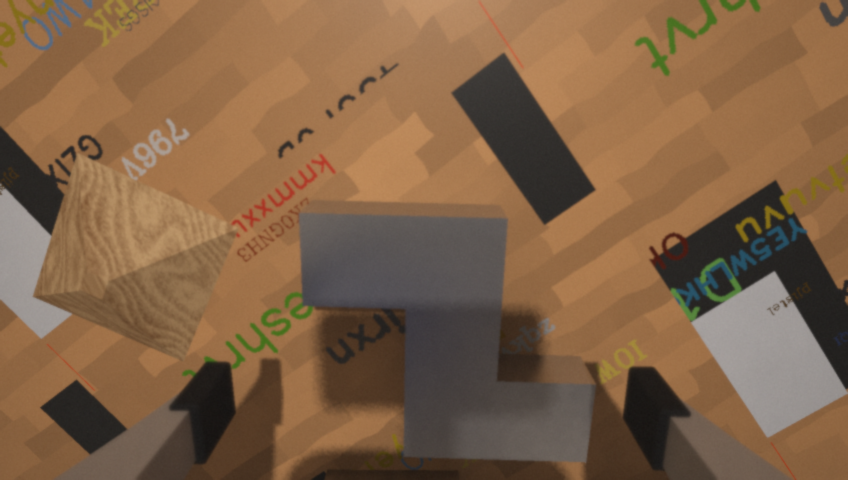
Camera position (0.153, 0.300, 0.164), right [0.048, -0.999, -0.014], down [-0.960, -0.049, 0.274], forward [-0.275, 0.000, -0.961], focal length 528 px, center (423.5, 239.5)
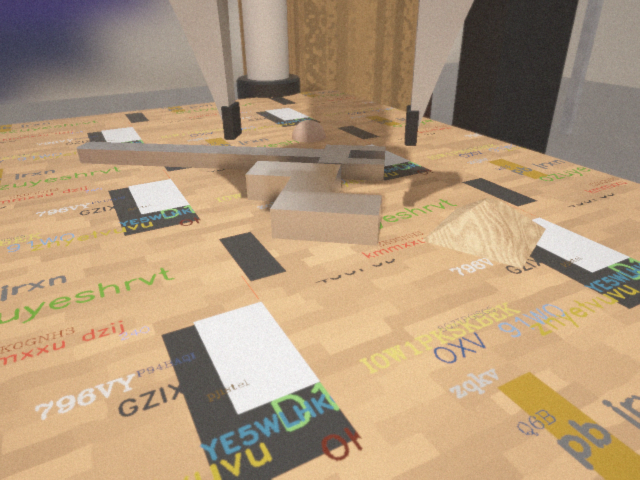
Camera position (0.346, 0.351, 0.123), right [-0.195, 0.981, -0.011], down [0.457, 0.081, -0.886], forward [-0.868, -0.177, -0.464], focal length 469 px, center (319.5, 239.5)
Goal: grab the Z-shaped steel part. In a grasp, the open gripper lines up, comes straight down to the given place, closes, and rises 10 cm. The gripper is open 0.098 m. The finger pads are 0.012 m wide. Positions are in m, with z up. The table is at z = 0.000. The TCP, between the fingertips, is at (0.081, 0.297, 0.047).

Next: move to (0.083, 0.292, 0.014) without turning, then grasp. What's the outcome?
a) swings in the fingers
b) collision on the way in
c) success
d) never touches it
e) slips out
c

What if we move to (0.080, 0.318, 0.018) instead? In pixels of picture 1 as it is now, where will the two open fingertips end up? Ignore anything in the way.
(198, 336) and (520, 339)

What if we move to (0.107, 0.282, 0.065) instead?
(266, 328) and (746, 333)

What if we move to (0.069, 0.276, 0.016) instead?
(338, 370) and (651, 374)

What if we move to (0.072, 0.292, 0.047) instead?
(253, 419) and (637, 424)

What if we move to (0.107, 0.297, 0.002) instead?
(280, 239) and (586, 241)

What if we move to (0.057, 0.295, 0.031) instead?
(263, 429) and (597, 434)

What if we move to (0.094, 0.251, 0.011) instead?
(420, 294) and (737, 297)
